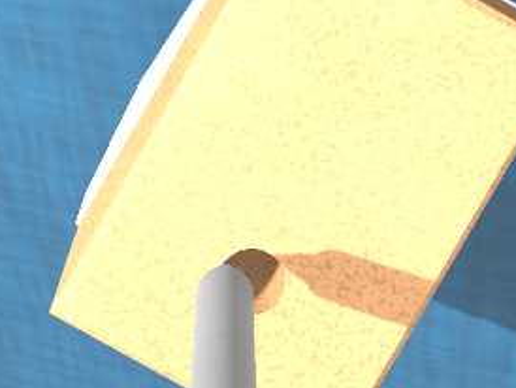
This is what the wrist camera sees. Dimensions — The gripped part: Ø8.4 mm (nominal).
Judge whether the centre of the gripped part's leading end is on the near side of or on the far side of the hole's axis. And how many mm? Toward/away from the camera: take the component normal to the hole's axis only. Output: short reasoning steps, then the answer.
Leading end at (225, 264), hole at (251, 281)
Gap along the axis ≈ 9.7 mm
Pushed straight in, it lands at (225, 240)
Its miss has a component of 41.6 px to the near side
Scale that way ≈ 5.95 px/mm
Offset = 41.6 / 5.95 = 7.0 mm
Answer: near side, 7.0 mm
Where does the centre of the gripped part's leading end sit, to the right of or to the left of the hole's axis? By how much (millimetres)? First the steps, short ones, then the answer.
Leading end at (225, 264), hole at (251, 281)
Gap along the axis ≈ 9.7 mm
Pushed straight in, it lands at (225, 240)
Its miss has a component of 25.8 px left
Scale that way ≈ 6.06 px/mm
Offset = 25.8 / 6.06 = 4.3 mm
Answer: left, 4.3 mm
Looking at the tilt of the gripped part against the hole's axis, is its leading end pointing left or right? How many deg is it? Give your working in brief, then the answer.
Leading end at (225, 264)
30 mm back along its center line: (223, 354)
If it were straight, that would be at (224, 354)
The difference has a component of 0.4 px left
At about 7.56 px/mm, that's 0.4 / 7.56 = 0.1 mm
Its tail end leans asin(0.1 / 30) = 0° that way
Answer: 0 deg
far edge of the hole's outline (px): (252, 315)
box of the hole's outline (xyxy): [218, 248, 285, 314]
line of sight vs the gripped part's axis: 22 deg
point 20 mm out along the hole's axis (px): (254, 337)
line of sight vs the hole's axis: 23 deg
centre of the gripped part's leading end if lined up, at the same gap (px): (252, 307)
